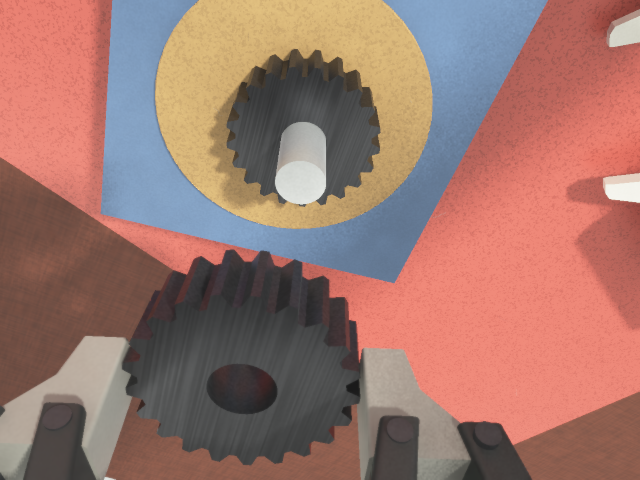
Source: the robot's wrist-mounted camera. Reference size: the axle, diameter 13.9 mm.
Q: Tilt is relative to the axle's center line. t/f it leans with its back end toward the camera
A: true
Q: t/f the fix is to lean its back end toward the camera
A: false
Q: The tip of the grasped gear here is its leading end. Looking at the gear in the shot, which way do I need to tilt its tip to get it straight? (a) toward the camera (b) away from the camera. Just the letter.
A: a
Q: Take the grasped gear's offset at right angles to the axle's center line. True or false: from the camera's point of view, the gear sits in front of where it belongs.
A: False
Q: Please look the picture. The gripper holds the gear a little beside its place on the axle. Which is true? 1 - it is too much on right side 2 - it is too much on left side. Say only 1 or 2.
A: 2
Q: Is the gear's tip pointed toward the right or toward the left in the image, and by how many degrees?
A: Toward the right, 2°
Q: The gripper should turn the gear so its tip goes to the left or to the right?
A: So the tip goes to the left.
